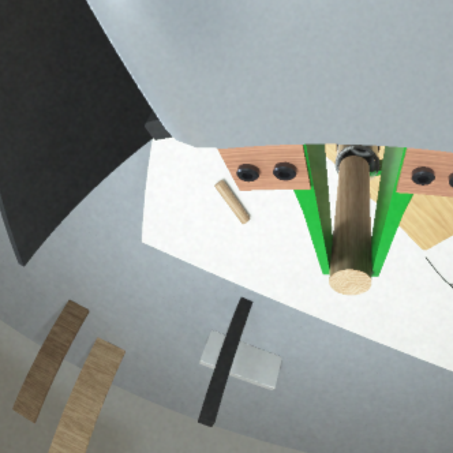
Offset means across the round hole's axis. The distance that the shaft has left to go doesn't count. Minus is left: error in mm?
-1.8 mm
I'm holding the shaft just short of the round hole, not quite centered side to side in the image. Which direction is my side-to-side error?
Leftward.
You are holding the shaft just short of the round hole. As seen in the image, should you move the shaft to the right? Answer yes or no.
Yes
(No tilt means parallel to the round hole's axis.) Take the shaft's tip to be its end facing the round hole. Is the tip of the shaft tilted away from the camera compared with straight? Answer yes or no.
no
